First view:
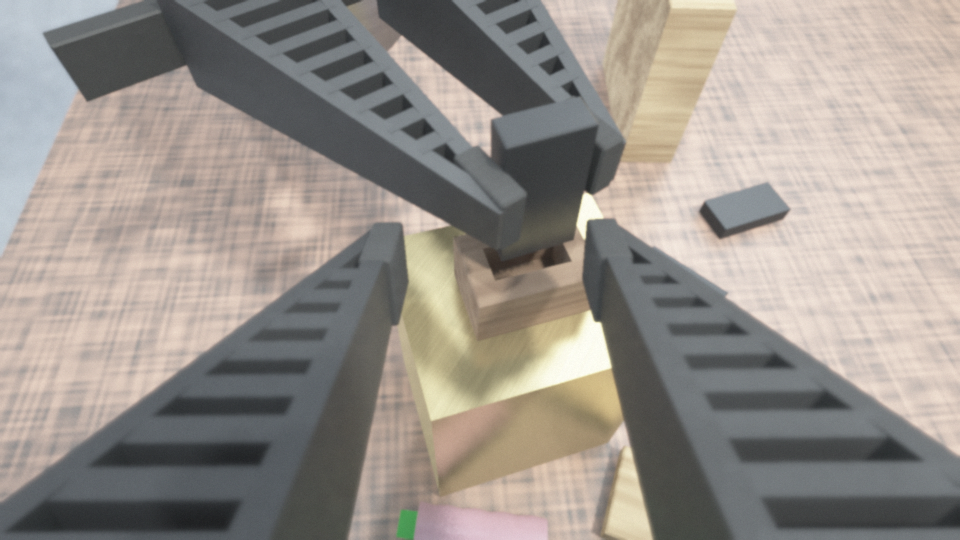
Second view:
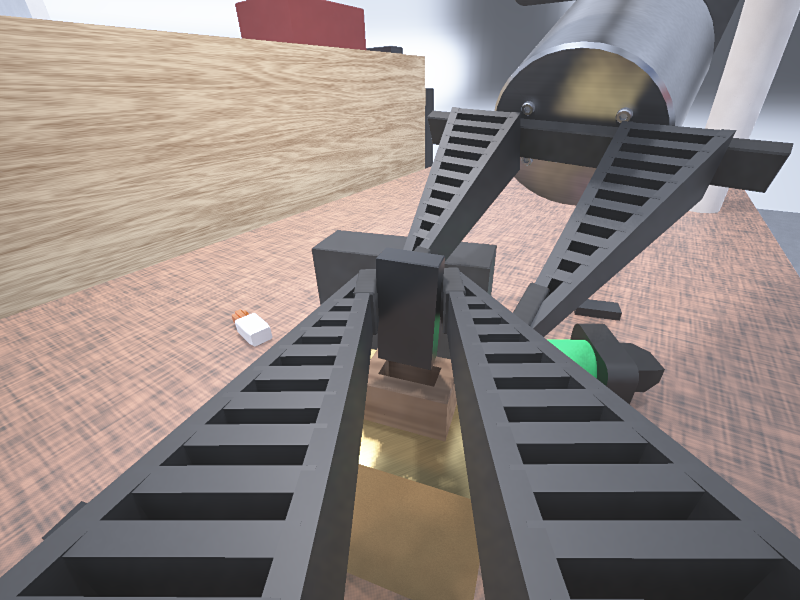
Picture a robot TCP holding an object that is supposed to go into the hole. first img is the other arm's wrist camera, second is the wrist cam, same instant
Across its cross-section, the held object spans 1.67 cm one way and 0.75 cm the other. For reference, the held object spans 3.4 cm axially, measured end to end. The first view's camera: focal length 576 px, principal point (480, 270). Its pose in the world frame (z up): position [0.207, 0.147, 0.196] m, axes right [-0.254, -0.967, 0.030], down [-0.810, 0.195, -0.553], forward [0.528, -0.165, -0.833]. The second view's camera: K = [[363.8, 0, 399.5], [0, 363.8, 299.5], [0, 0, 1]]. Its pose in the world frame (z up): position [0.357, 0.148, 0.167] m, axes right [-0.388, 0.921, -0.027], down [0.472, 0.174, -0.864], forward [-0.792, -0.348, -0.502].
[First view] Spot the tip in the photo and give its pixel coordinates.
(531, 238)
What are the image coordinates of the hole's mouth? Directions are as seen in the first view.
(527, 255)
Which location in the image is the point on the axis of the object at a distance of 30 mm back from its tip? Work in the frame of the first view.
(542, 137)
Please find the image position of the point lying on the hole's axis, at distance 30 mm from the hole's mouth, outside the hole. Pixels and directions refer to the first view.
(543, 160)
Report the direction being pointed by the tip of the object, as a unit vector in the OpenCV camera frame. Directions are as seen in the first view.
[0.01, 0.54, 0.84]
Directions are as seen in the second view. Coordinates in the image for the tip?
(407, 357)
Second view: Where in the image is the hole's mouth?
(410, 370)
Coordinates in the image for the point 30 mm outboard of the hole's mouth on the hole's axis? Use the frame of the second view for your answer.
(408, 287)
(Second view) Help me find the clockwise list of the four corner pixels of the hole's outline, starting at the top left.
(388, 356), (441, 367), (434, 386), (377, 373)
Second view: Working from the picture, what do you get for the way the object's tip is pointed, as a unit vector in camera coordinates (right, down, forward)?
[-0.01, 0.86, 0.51]
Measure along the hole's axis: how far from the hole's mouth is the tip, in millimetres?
6 mm
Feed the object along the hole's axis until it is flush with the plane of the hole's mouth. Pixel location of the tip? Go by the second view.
(407, 371)
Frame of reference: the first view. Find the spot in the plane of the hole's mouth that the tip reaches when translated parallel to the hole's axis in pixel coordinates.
(528, 253)
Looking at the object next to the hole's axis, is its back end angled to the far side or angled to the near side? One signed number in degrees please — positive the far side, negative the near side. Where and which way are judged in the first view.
-1
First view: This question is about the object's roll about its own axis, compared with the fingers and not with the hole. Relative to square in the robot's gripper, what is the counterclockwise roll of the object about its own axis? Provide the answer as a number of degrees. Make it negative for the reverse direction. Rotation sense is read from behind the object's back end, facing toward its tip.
-18
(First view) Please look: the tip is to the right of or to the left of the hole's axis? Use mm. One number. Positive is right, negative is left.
0
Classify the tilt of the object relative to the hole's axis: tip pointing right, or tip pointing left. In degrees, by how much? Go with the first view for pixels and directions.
right, 2°
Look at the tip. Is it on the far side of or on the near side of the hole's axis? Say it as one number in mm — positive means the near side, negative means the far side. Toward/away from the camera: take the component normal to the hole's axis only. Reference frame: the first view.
-1
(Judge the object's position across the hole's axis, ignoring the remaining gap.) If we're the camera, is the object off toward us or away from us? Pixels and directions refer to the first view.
away from us
